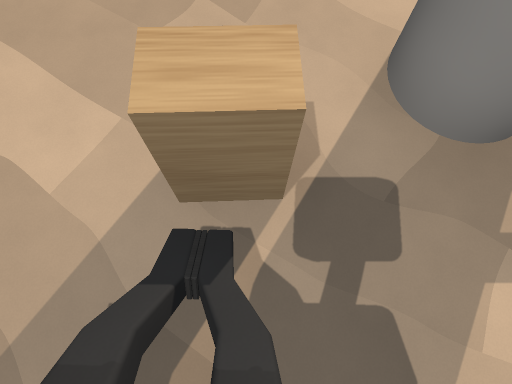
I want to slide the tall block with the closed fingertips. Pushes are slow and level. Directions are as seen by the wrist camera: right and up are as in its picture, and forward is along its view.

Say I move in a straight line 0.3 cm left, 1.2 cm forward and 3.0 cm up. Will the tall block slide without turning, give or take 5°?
No.

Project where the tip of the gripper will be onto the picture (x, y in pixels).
(200, 164)
